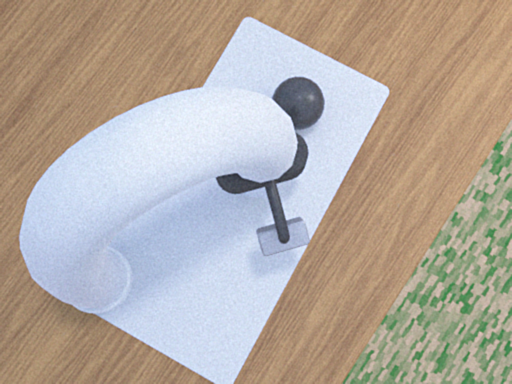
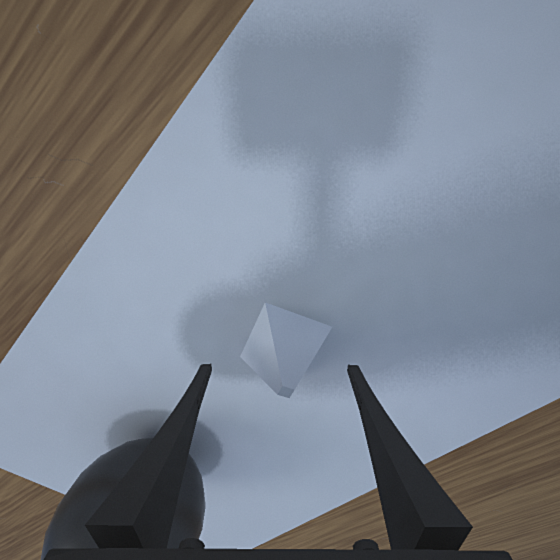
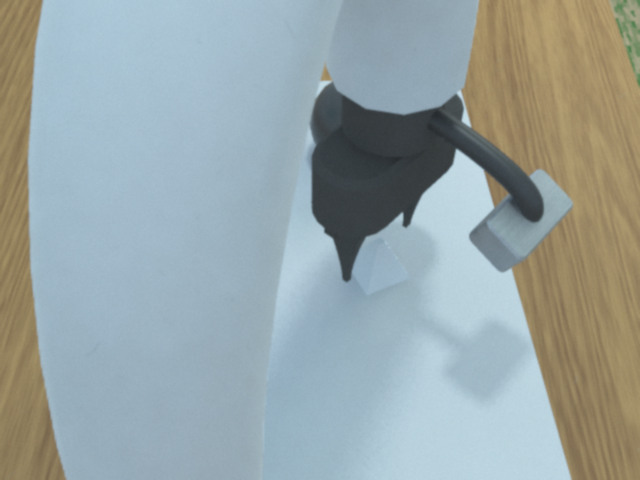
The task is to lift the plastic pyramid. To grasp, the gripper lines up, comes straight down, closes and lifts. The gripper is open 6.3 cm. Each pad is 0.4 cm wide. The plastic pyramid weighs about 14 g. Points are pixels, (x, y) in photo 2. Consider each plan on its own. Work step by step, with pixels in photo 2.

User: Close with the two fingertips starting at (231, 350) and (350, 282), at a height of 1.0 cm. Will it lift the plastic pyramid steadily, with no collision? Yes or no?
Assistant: Way in: clear.
The fingers overlap it by 0.4 cm from their tips.
They only catch its edge, so the first finger pushes it aside.
Answer: No

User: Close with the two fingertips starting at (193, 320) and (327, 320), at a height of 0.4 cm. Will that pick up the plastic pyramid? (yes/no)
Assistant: Way in: clear.
The fingers overlap it by 1.0 cm from their tips.
They meet a corner or a slope.
That's too steep for friction to hold.
Answer: no
